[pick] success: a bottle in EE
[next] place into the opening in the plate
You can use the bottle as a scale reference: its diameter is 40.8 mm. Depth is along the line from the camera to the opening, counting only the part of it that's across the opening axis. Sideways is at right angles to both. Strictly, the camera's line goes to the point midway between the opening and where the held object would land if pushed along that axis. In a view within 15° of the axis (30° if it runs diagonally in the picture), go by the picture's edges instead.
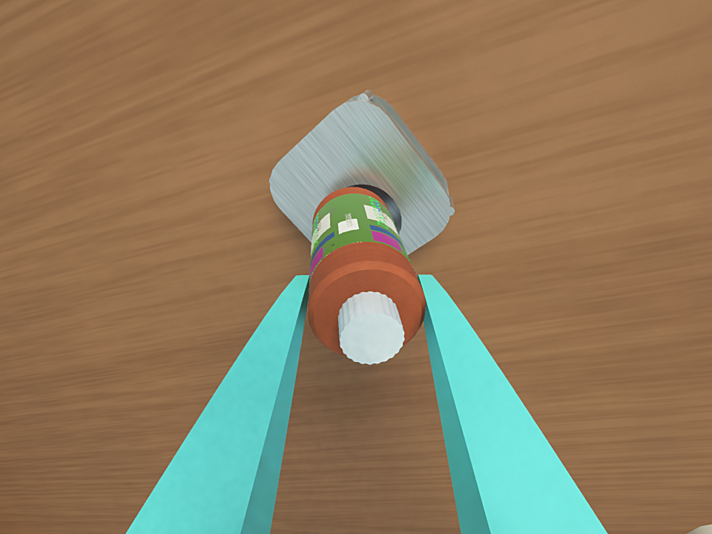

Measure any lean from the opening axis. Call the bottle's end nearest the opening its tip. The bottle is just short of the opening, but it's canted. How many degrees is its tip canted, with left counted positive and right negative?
+13°
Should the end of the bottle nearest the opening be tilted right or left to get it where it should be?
right
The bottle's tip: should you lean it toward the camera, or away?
toward
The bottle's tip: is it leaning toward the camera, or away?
away
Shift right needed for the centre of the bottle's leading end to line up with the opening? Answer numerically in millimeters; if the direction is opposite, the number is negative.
5
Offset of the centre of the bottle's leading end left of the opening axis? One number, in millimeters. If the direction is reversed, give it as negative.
5
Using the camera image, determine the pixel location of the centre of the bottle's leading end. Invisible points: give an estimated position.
(351, 223)
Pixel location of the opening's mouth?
(363, 221)
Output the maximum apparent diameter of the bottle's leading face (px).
70 px
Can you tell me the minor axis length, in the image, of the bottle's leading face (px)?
64 px
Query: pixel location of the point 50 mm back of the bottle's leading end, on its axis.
(360, 270)
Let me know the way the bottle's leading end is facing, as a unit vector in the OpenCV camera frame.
[-0.08, -0.48, 0.88]
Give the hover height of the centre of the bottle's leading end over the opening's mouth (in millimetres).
9 mm
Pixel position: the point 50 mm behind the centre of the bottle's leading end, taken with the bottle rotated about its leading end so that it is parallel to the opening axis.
(330, 271)
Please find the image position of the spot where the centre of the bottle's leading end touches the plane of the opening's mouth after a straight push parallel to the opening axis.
(354, 217)
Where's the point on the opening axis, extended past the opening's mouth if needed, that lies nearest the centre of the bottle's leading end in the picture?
(360, 228)
